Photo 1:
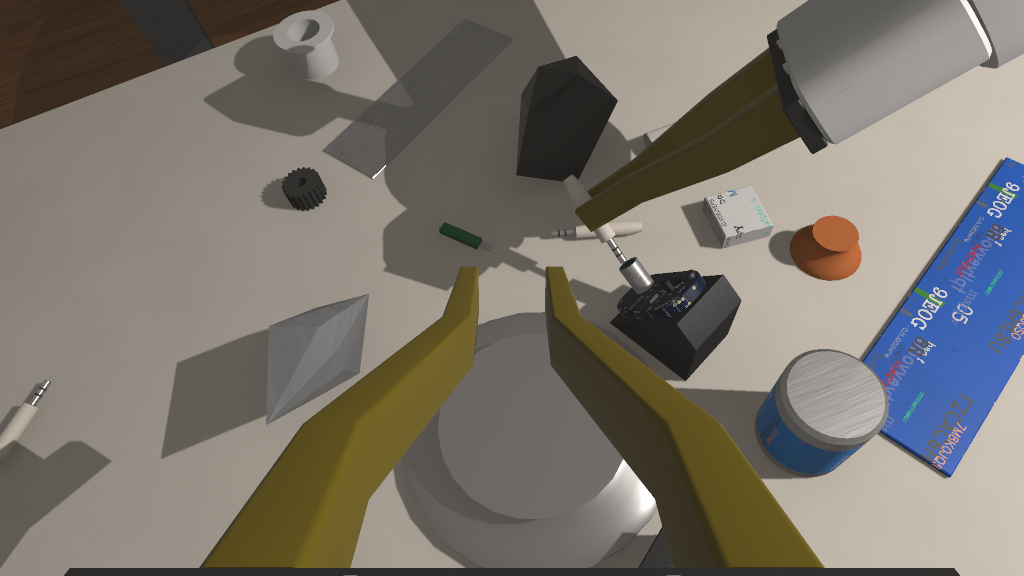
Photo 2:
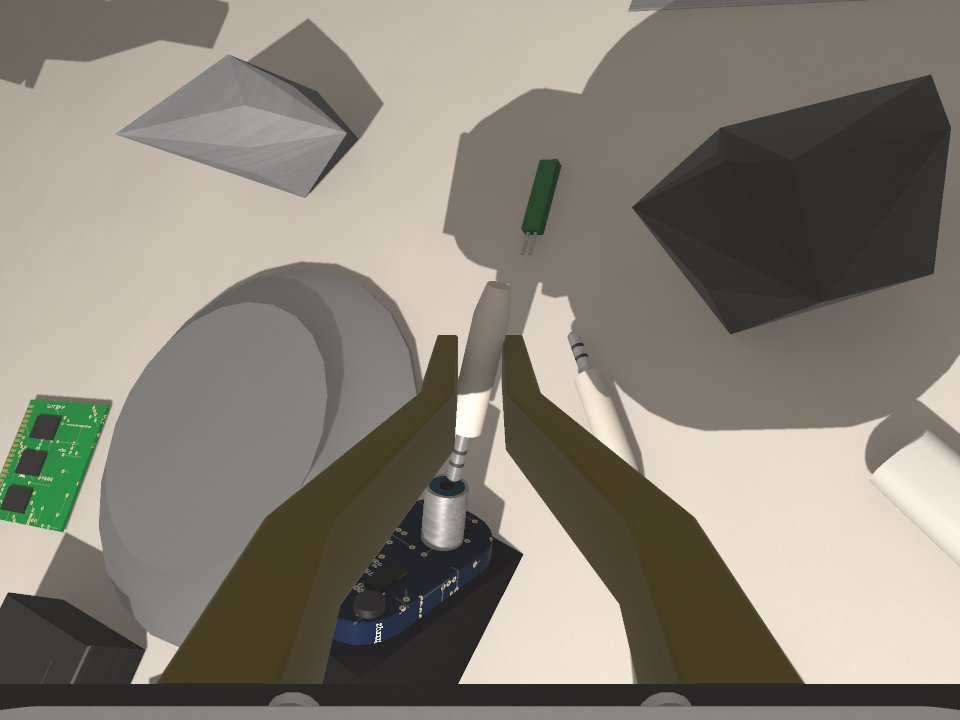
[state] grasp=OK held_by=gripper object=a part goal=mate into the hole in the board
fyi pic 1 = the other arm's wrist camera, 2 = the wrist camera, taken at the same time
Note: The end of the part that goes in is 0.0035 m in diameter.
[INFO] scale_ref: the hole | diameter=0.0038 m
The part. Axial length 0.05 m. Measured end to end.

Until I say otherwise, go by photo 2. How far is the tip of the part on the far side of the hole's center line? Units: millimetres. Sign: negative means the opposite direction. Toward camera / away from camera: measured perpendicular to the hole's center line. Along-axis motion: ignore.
1.6
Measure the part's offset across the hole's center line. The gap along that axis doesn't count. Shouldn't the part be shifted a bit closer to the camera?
Yes
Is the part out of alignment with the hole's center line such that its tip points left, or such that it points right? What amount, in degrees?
left, 7 deg
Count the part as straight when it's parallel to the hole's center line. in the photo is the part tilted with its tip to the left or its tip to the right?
left
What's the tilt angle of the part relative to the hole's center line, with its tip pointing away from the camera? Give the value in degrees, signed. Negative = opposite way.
0
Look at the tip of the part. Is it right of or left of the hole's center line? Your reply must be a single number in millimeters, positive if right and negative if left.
1.3
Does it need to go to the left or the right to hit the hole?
left
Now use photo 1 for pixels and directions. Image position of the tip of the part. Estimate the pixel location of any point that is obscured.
(624, 262)
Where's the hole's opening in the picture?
(627, 263)
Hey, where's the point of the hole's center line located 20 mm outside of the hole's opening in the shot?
(603, 231)
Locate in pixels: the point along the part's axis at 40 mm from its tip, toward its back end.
(578, 194)
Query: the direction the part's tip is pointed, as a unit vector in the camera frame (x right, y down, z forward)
[0.57, 0.82, 0.12]
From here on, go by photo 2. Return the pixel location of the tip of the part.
(453, 478)
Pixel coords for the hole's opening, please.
(447, 485)
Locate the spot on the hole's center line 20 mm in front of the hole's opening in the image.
(454, 411)
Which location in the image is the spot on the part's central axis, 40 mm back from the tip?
(489, 326)
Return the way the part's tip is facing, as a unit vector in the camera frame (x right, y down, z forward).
[-0.21, 0.89, 0.39]
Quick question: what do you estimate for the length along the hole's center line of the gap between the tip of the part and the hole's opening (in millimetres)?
1.2 mm
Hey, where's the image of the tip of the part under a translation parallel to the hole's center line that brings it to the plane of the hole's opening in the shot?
(452, 482)
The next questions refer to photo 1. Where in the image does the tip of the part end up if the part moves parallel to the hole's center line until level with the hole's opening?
(625, 264)
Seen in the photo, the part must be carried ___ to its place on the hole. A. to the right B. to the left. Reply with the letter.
A
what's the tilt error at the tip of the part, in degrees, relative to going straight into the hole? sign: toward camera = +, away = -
+6°
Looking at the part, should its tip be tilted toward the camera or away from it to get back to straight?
away
